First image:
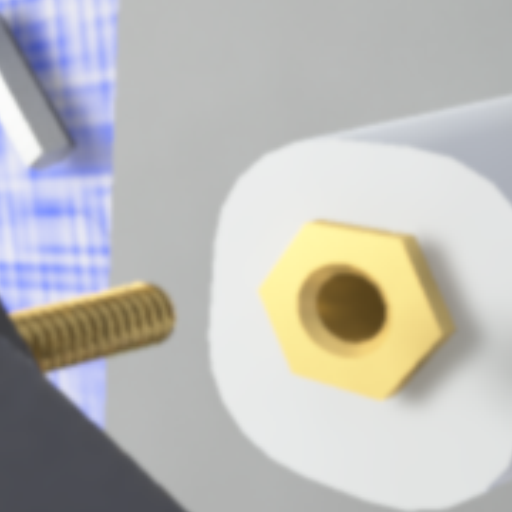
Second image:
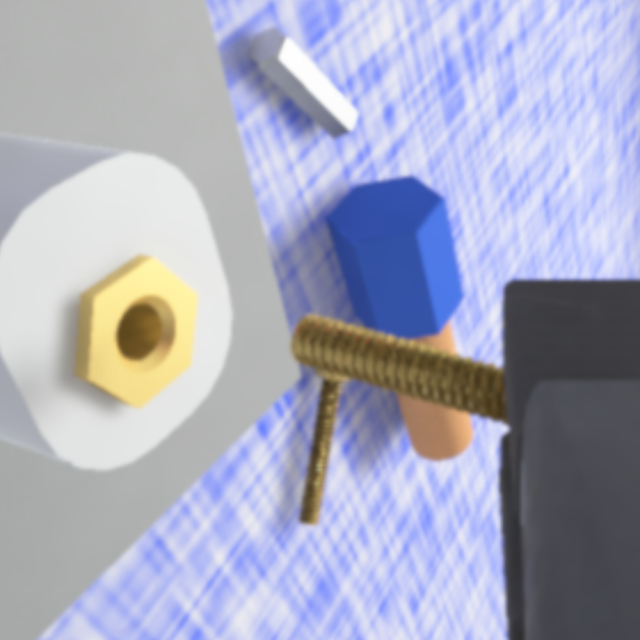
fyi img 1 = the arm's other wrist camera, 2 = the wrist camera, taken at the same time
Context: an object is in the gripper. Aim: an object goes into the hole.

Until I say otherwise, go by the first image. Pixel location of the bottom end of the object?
(151, 312)

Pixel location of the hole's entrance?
(342, 310)

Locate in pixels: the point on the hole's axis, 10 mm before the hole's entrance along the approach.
(269, 334)

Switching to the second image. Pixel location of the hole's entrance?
(146, 334)

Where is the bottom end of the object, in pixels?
(304, 338)

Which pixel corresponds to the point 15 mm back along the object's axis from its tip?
(420, 371)

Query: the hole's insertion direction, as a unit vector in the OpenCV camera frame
[-0.89, -0.21, 0.40]

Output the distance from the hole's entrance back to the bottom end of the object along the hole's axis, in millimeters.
16.4 mm

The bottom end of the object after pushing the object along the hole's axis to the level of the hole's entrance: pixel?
(193, 311)

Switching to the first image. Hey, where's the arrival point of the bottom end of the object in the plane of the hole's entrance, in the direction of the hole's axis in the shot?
(271, 278)

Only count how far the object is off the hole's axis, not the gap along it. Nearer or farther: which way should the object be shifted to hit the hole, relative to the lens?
Nearer

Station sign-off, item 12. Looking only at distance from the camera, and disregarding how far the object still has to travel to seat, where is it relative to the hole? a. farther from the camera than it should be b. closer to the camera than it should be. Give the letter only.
a

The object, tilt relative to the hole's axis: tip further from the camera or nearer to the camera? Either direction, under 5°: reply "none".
none

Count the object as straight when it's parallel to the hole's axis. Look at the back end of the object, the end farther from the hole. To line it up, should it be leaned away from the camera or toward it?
Away
